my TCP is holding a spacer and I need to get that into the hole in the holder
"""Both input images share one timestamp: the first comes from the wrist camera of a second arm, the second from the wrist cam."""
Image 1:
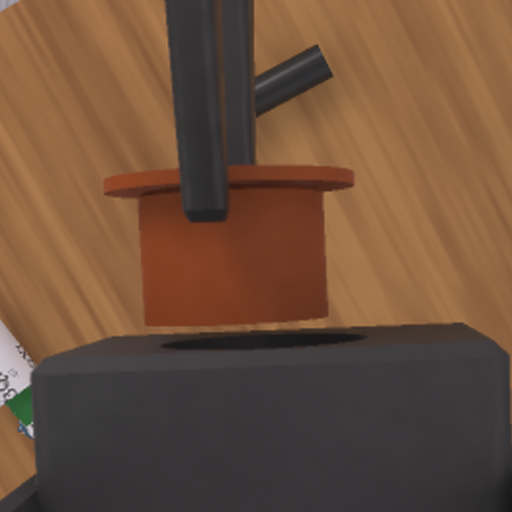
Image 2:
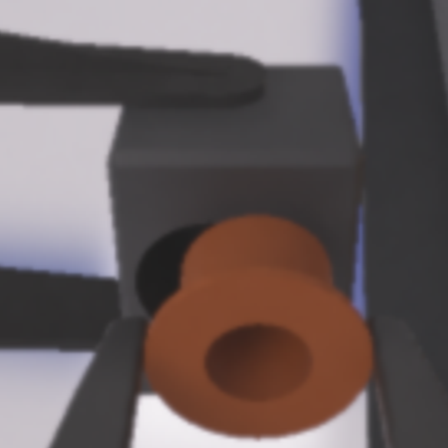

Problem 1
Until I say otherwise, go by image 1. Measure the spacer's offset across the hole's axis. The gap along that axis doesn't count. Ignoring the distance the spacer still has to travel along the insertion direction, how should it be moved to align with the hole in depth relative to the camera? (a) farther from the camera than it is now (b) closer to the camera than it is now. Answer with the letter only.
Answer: b

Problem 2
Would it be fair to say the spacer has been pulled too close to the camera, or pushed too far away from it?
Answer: pushed

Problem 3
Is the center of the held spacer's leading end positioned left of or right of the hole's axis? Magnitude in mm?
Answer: 3.9 mm left

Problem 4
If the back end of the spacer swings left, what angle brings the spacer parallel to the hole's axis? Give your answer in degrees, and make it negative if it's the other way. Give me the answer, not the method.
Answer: 0

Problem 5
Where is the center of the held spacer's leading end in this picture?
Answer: (237, 320)

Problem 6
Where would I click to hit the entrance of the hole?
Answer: (264, 340)

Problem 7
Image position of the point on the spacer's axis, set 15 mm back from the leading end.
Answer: (232, 222)

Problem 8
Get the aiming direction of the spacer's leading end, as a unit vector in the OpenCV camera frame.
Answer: [0.04, 1.00, 0.07]

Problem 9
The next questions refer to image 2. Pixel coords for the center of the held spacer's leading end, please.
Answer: (256, 275)

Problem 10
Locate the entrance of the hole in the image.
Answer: (212, 285)

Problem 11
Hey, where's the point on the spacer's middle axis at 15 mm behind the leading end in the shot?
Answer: (257, 333)

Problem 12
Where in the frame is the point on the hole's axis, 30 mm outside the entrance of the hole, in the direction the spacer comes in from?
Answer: (205, 410)

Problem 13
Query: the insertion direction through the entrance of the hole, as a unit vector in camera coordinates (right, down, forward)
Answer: [0.00, -0.49, 0.87]

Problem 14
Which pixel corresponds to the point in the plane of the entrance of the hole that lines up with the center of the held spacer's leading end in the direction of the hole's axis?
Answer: (256, 266)

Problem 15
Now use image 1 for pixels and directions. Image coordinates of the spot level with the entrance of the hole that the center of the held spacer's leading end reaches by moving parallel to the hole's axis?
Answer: (238, 338)
